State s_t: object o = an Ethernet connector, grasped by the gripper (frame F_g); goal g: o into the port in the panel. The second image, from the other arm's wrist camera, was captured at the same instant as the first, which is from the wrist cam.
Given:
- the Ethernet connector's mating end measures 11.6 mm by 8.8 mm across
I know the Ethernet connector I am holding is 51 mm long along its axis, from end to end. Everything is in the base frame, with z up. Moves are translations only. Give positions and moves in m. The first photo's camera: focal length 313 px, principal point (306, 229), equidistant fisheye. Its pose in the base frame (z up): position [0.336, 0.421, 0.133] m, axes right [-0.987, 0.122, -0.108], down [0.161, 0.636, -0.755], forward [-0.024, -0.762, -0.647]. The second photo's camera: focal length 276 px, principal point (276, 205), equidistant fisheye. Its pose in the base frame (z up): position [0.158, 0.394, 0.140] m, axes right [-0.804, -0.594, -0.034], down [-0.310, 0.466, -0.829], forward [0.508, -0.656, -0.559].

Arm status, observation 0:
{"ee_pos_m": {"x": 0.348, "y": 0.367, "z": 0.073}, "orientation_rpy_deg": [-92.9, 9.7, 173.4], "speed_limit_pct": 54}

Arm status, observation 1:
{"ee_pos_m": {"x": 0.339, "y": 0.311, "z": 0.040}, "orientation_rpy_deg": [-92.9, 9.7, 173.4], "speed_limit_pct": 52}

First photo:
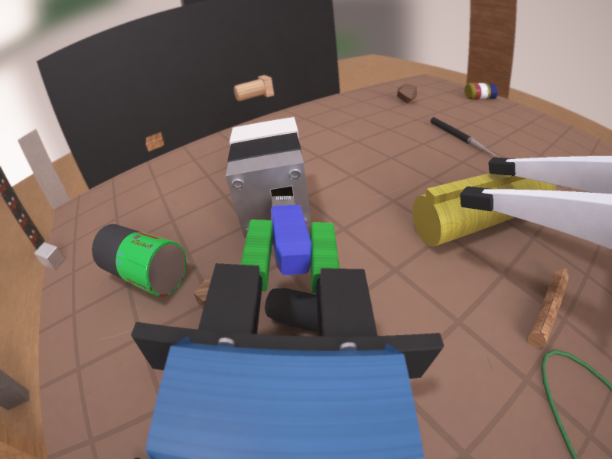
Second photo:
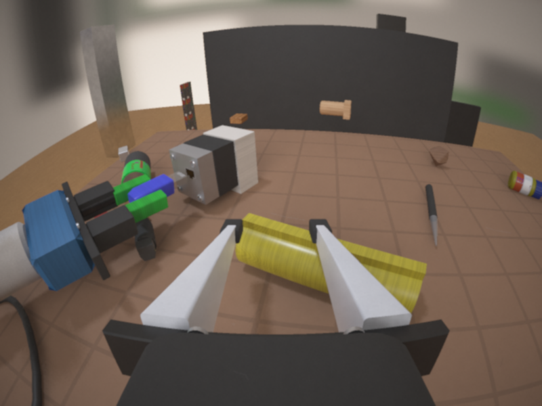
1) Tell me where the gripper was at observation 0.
{"x": 0.348, "y": 0.367, "z": 0.073}
